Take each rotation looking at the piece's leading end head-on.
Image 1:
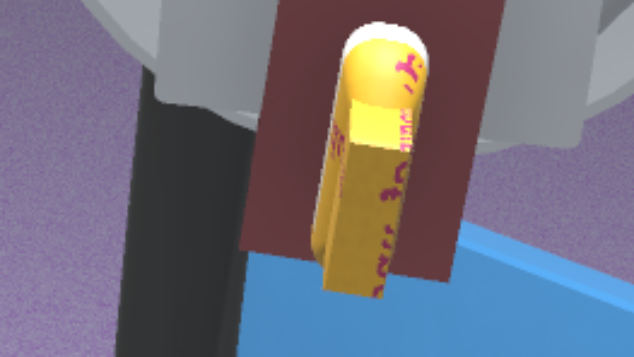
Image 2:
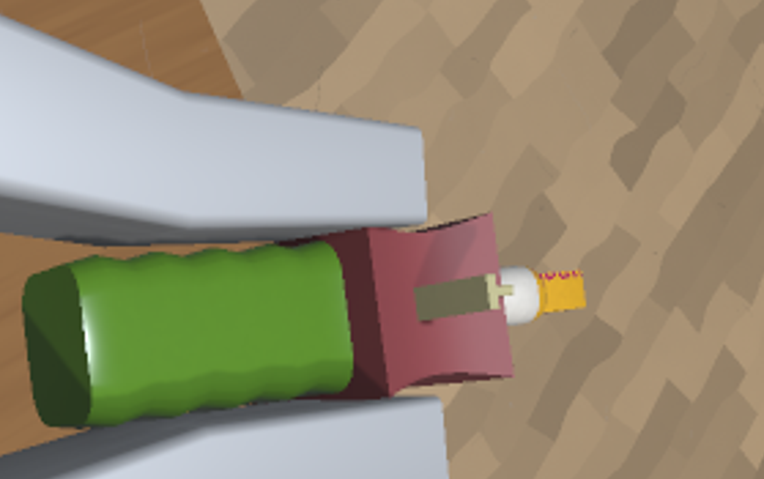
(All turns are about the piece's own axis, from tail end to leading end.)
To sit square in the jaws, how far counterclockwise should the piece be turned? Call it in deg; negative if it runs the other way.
+3
